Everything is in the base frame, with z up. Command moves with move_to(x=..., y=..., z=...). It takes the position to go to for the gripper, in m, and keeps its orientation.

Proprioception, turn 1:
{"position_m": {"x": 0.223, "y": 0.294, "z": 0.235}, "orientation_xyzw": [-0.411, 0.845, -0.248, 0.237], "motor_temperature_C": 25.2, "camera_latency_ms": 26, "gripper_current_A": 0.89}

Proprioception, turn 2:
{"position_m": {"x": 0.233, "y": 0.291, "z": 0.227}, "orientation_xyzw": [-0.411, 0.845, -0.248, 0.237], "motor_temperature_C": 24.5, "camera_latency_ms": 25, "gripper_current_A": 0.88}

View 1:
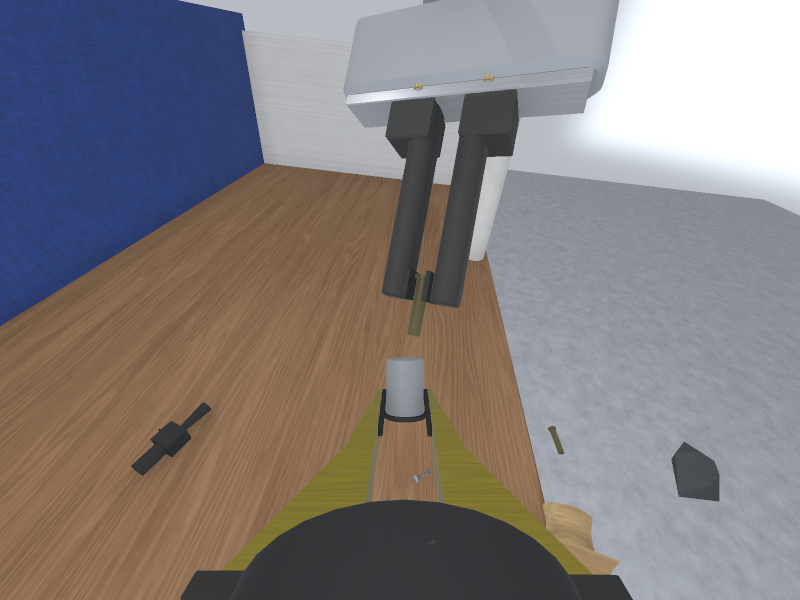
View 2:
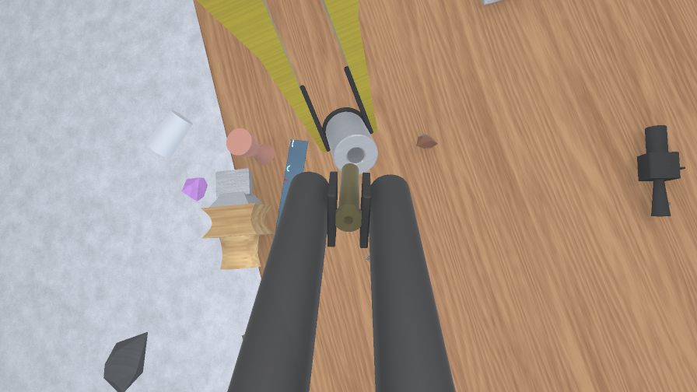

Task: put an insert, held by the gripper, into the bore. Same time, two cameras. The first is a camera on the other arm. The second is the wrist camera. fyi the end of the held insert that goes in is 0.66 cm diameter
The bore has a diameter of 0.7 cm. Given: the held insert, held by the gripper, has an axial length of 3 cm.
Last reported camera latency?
25 ms

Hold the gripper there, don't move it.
move_to(x=0.233, y=0.291, z=0.227)

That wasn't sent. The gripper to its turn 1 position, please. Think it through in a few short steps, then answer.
Now at {"x": 0.233, "y": 0.291, "z": 0.227}
Move by {"x": -0.010, "y": 0.003, "z": 0.008}
x: 0.233 - 0.010 = 0.223
y: 0.291 + 0.003 = 0.294
z: 0.227 + 0.008 = 0.235
Final answer: move_to(x=0.223, y=0.294, z=0.235)
